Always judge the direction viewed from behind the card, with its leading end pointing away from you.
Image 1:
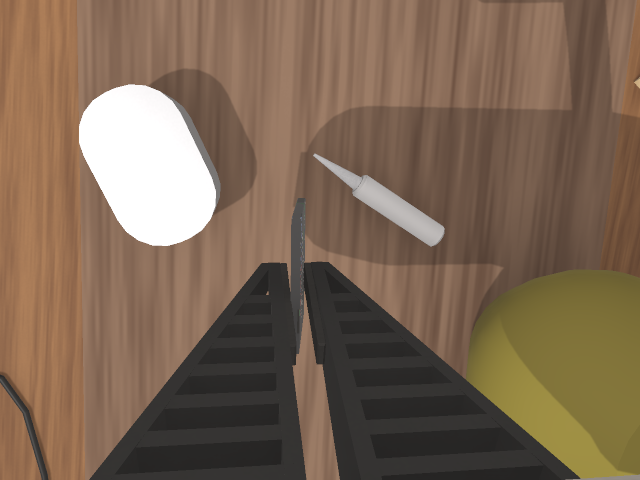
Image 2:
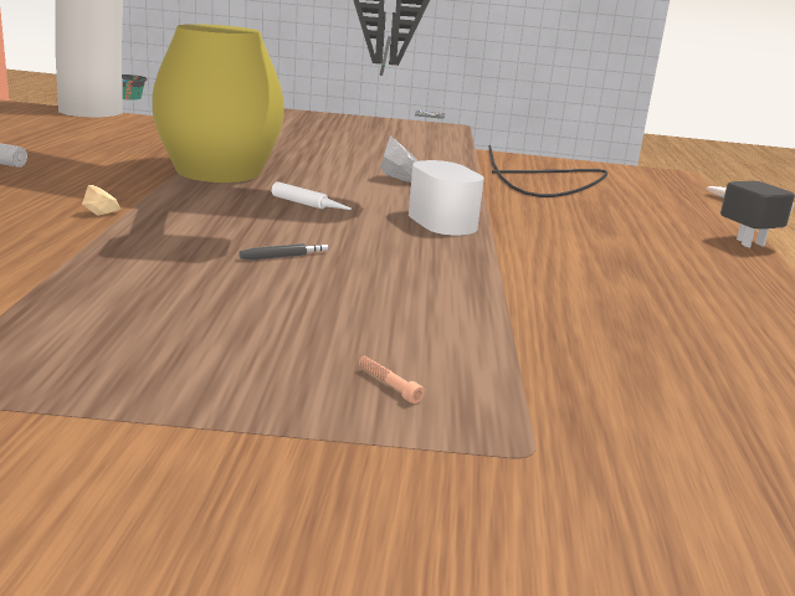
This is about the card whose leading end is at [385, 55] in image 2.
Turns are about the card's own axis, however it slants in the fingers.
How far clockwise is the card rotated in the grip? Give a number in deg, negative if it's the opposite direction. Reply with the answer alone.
-8
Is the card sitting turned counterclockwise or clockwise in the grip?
Counterclockwise
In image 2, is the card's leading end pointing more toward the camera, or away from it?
Toward
